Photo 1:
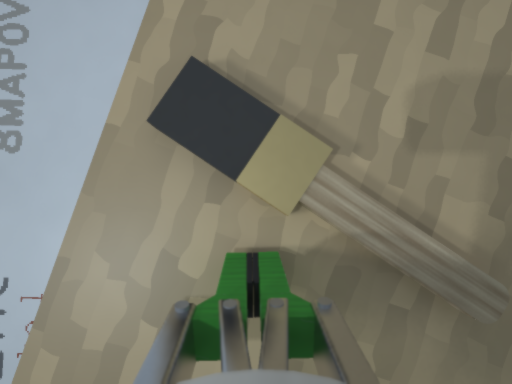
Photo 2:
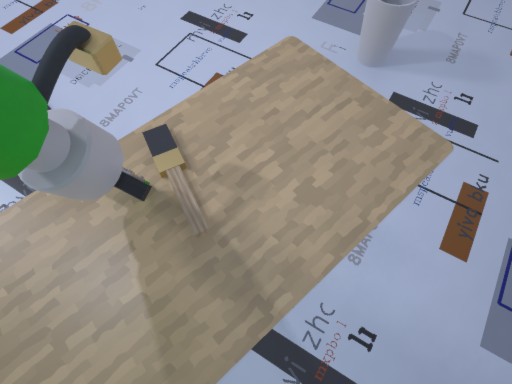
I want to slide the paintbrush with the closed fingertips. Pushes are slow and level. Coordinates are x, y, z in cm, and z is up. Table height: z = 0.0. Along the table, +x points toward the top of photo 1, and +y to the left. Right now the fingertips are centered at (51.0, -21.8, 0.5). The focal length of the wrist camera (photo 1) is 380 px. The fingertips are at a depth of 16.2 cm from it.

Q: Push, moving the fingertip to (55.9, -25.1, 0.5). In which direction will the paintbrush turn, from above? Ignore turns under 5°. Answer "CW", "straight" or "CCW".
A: CW
